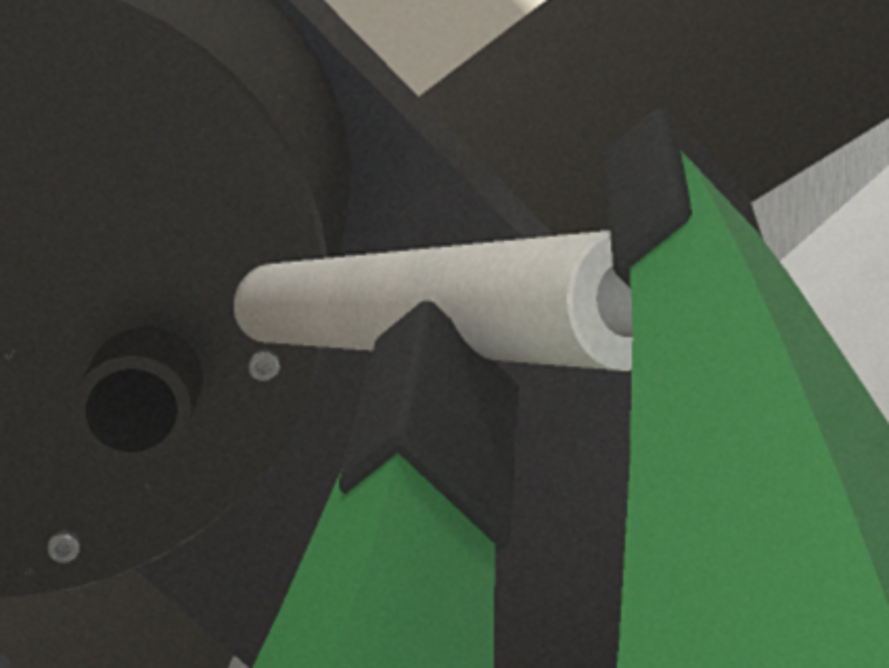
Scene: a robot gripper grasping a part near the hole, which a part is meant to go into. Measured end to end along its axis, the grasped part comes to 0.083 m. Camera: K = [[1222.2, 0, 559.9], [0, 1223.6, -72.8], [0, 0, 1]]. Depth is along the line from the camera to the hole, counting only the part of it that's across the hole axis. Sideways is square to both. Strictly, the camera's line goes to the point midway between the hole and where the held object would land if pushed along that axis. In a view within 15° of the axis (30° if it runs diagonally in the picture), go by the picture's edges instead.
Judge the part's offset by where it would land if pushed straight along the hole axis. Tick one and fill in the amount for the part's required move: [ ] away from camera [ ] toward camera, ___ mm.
Away from camera, 23 mm

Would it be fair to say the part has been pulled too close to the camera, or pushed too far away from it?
pulled

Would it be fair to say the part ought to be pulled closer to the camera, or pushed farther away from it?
pushed

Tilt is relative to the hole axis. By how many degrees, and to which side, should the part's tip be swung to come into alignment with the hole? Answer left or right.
14 degrees, right

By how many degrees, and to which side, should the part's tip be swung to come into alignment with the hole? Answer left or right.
14 degrees, right

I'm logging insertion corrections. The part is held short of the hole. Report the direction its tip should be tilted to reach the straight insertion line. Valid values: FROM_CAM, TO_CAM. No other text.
TO_CAM

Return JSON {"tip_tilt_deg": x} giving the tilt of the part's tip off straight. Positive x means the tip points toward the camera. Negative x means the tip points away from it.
{"tip_tilt_deg": -31}

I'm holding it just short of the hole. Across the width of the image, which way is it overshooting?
To the right.
